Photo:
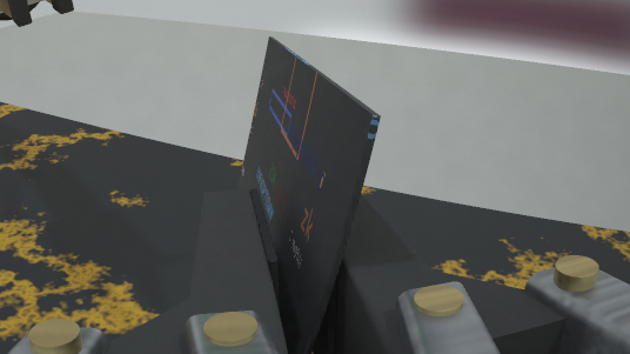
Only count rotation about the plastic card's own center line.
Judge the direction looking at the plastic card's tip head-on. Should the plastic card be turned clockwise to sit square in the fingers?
Yes
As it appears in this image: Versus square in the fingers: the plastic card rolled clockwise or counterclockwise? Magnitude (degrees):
Clockwise, 15 deg
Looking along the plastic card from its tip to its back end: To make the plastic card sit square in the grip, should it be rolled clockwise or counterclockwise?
Clockwise
